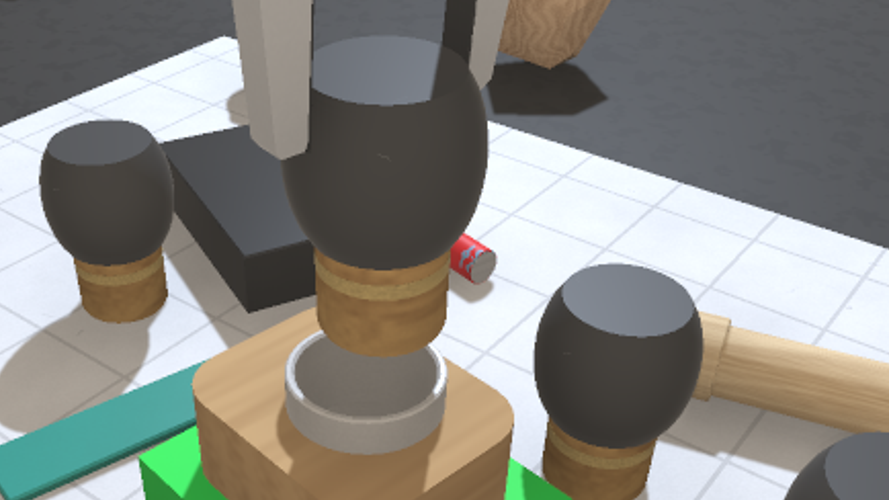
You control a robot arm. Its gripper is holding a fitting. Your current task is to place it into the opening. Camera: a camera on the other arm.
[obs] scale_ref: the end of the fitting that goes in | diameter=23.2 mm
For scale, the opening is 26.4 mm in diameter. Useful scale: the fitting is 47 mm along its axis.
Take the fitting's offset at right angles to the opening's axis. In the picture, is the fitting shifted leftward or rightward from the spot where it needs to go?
It's shifted rightward.
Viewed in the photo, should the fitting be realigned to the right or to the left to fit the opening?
Left
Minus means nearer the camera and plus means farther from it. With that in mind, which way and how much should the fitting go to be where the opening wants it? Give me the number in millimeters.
-2.1 mm
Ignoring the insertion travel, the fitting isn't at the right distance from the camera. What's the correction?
Bring it closer to the camera.
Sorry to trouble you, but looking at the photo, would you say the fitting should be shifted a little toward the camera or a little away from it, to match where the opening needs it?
toward
